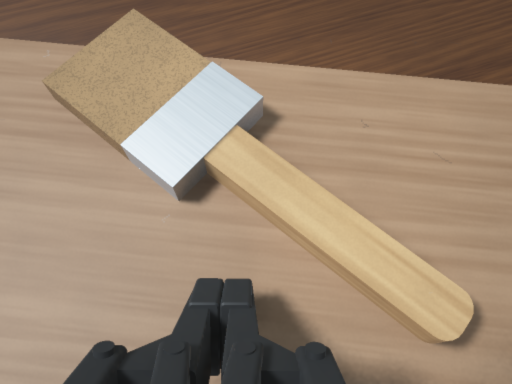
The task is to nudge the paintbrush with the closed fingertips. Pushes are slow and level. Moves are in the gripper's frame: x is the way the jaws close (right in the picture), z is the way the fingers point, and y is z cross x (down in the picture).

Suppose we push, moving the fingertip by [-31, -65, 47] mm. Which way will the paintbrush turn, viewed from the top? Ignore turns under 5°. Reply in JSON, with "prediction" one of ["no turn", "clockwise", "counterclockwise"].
{"prediction": "clockwise"}
